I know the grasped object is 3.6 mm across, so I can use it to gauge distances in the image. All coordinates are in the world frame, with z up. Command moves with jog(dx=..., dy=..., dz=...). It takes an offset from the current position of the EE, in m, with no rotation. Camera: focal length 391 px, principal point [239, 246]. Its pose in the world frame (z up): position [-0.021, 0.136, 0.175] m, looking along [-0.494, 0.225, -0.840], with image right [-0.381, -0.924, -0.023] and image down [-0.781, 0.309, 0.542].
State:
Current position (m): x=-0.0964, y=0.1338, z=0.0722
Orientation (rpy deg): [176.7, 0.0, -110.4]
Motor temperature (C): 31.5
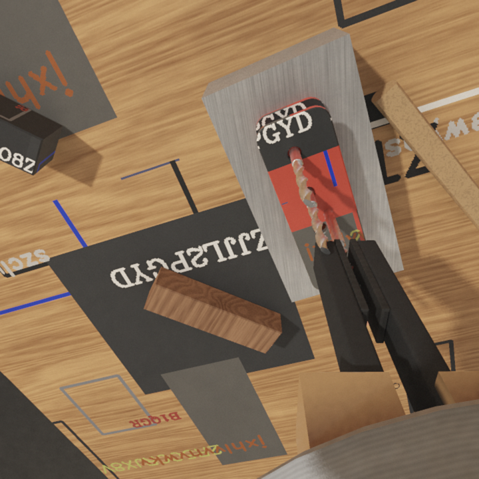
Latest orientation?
[176.7, 0.0, -110.4]

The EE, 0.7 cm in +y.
jog(dx=0.0000, dy=0.0070, dz=0.0000)

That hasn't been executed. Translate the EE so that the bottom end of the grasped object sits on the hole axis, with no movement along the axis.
jog(dx=-0.0059, dy=0.0045, dz=0.0000)
